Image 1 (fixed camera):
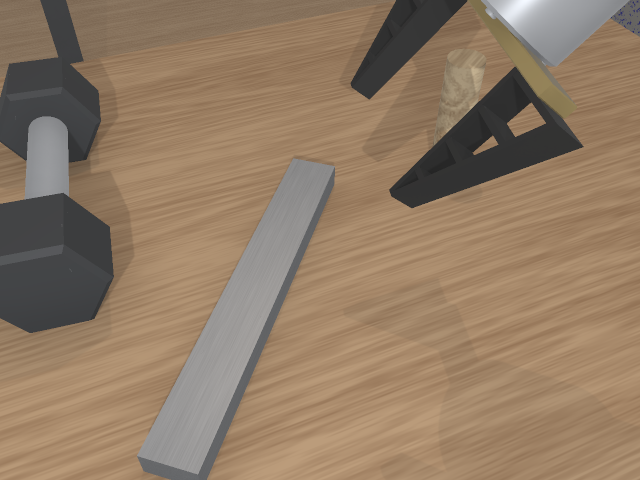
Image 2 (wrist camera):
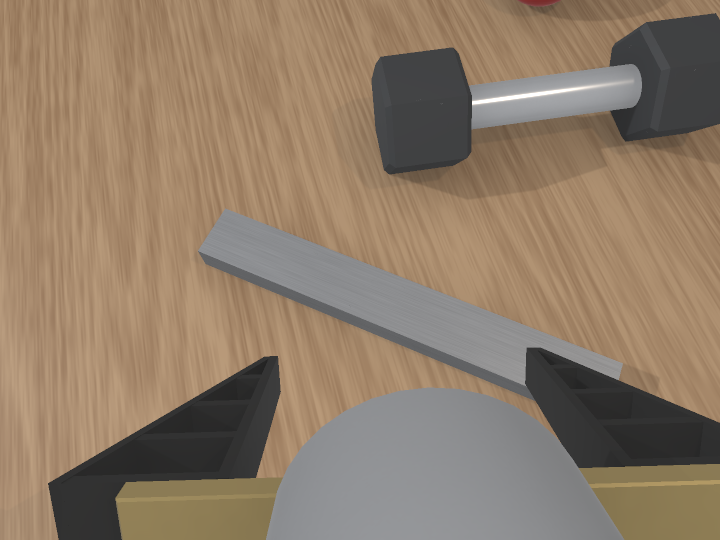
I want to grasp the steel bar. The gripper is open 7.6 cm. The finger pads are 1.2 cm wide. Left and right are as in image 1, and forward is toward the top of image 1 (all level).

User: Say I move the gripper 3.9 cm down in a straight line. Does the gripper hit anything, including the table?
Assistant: No
